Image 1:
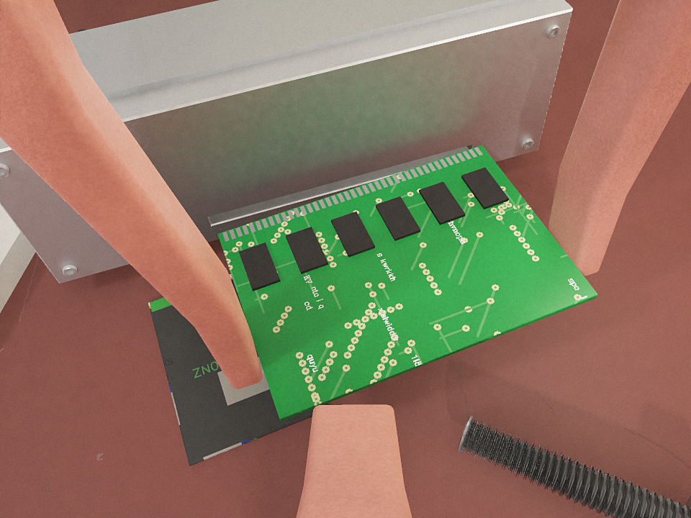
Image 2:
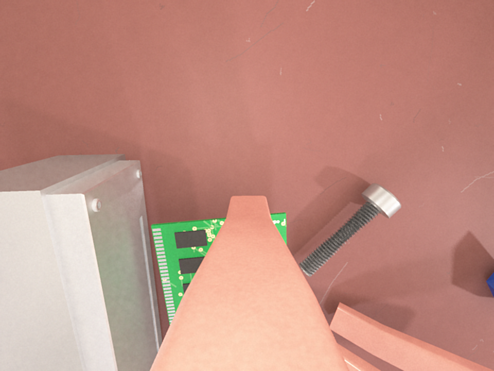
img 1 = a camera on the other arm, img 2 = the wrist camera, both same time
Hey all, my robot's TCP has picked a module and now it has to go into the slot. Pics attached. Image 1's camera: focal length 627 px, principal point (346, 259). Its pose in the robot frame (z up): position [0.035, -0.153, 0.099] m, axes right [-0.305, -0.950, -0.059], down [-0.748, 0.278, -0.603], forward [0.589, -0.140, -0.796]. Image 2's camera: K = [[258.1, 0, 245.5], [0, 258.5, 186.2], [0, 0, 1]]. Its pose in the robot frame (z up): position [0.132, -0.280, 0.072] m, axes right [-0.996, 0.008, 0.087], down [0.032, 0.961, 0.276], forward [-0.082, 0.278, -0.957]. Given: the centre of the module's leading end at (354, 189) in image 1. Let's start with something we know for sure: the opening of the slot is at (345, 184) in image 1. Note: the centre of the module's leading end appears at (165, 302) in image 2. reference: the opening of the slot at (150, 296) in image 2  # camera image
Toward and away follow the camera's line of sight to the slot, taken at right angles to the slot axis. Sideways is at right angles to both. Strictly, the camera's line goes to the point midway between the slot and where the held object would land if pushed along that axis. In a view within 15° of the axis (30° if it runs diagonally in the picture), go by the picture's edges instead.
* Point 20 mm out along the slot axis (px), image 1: (365, 229)
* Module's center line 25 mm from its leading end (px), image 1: (386, 248)
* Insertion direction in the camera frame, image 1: [-0.31, -0.75, 0.59]
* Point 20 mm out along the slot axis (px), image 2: (189, 293)
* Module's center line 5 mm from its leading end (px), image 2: (175, 301)
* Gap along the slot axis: 9.0 mm
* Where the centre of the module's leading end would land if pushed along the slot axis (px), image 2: (147, 303)
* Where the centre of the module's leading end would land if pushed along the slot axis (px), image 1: (345, 169)
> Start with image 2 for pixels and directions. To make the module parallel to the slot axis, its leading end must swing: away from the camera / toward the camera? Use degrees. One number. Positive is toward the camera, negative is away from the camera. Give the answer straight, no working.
2
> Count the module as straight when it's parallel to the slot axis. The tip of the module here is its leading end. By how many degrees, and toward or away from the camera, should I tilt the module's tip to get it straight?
2 degrees, toward the camera.
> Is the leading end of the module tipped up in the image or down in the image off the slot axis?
Down
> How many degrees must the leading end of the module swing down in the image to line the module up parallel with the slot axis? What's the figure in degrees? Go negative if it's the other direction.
-2
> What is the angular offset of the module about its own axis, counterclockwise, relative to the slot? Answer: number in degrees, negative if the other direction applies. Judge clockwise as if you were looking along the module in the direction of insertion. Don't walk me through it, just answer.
1
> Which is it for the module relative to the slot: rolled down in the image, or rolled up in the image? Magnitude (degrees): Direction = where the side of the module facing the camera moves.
1 degree down
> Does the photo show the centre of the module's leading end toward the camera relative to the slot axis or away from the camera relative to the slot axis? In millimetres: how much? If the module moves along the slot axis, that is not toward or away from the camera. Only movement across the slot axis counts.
5.2 mm toward
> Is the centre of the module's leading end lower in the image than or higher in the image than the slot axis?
Lower
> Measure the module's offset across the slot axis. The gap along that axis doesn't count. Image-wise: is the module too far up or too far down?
Too far down
